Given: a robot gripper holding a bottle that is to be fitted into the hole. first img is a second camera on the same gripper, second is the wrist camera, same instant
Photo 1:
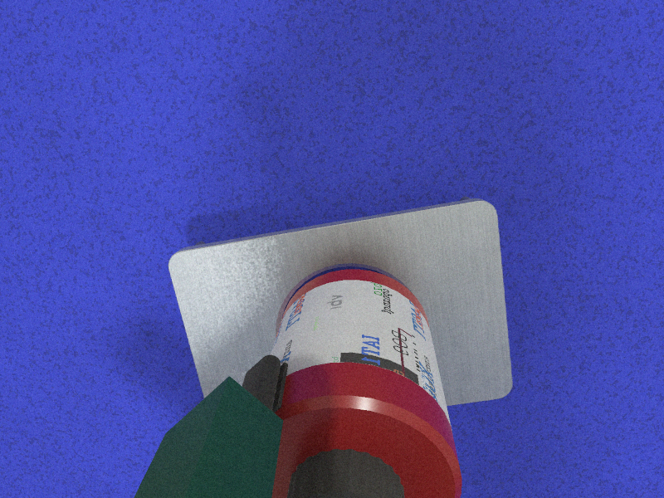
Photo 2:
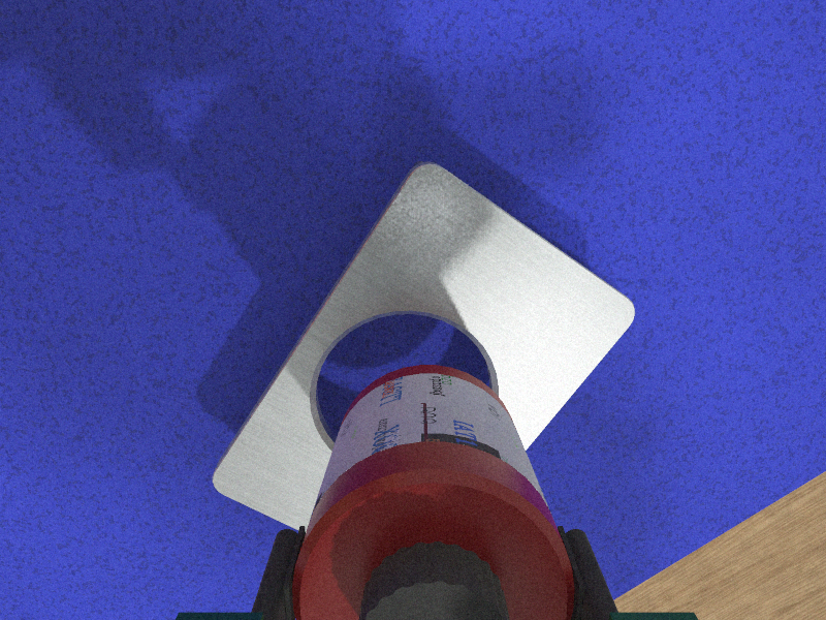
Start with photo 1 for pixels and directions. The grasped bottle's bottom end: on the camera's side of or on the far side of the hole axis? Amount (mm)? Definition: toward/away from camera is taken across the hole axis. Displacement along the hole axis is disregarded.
10 mm to the camera's side
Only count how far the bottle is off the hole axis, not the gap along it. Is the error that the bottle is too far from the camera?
No
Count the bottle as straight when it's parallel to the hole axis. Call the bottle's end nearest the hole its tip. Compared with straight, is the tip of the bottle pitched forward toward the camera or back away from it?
The tip is pitched forward toward the camera.
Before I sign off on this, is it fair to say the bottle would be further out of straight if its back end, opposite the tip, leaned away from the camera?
Yes
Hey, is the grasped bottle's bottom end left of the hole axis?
no
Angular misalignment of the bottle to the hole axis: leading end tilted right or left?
right
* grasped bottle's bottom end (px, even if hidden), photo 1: (354, 333)
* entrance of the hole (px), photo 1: (350, 335)
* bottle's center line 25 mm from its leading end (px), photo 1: (352, 372)
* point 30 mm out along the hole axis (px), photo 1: (351, 368)
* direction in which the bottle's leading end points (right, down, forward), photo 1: [0.07, -0.39, 0.92]
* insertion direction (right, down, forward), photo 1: [0.03, -0.25, 0.97]
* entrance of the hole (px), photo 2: (405, 399)
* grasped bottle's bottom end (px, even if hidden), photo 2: (427, 448)
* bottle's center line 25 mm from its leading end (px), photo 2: (428, 486)
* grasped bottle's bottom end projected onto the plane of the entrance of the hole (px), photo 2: (422, 418)
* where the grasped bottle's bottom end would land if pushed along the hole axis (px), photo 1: (353, 314)
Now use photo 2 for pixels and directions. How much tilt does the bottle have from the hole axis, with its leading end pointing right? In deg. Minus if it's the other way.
3
